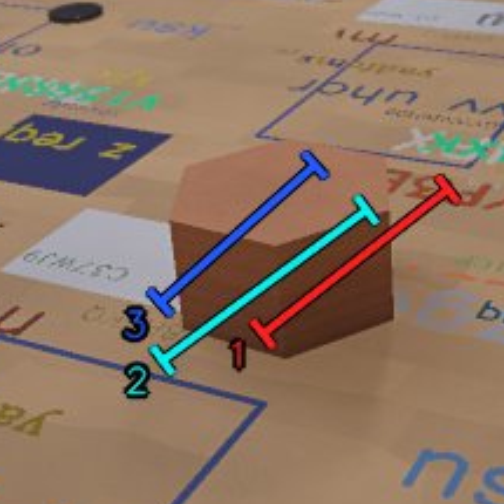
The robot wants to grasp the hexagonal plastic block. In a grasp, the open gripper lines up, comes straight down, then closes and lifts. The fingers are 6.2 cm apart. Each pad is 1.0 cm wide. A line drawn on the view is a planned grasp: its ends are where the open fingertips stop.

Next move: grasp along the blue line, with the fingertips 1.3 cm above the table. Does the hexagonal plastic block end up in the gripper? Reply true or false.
true
